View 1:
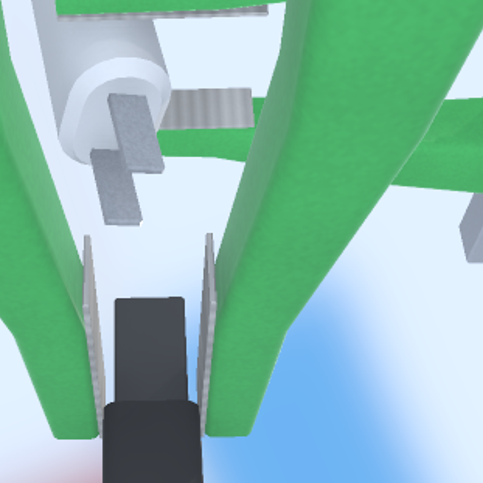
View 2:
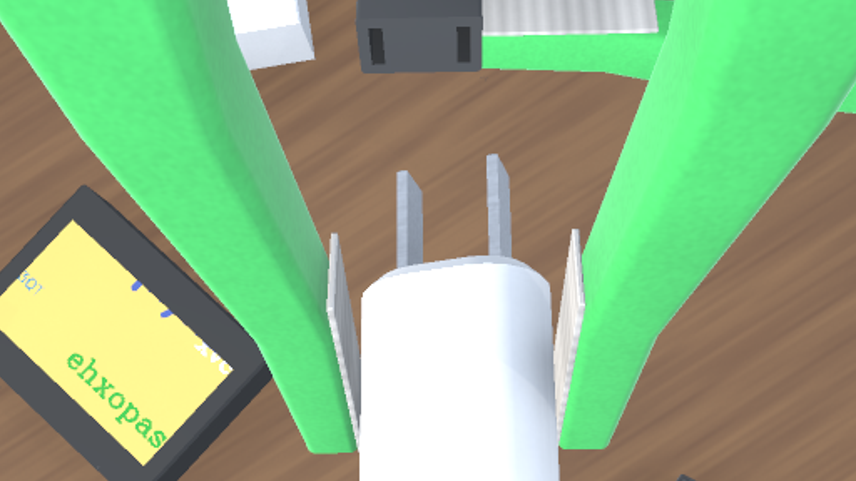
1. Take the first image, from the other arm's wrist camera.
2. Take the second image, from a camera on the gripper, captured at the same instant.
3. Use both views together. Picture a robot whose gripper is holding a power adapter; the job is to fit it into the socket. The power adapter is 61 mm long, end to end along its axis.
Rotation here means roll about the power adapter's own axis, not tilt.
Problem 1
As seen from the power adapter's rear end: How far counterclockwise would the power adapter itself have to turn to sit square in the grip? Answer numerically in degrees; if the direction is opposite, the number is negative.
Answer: -17
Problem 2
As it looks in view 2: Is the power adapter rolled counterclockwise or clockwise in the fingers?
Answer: counterclockwise
